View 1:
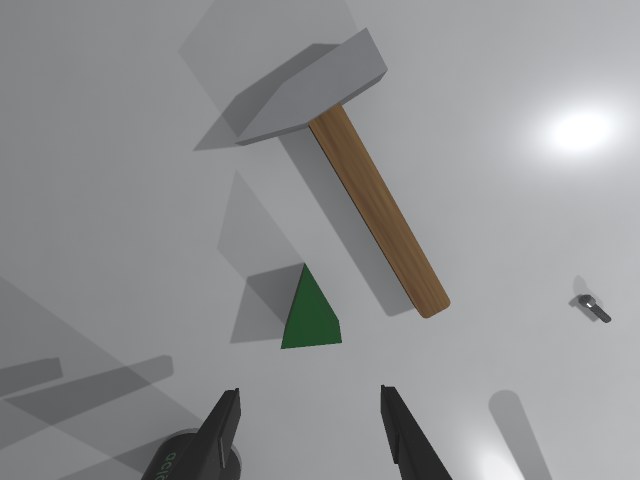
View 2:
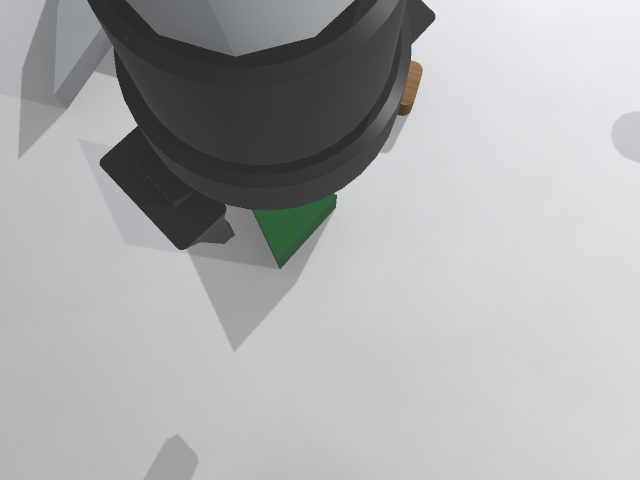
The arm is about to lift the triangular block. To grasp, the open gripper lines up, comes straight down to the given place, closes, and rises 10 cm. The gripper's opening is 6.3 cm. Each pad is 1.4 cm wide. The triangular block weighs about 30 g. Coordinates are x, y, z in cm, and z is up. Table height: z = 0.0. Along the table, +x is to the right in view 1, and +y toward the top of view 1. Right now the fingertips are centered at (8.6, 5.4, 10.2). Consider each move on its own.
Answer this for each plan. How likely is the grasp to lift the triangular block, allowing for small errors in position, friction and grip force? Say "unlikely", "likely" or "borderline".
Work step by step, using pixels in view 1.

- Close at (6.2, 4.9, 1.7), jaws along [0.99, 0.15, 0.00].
Open fingertips: (236, 326) and (323, 313)
Their height above the table: 1.7 cm
Way in: a finger hits the triangular block at (324, 315).
Answer: unlikely

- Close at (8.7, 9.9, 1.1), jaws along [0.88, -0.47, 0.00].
Open fingertips: (273, 229) and (353, 269)
Their height above the table: 1.1 cm
Way in: clear.
Between the pads: nothing. They close 0.7 cm to the side of it.
Answer: unlikely
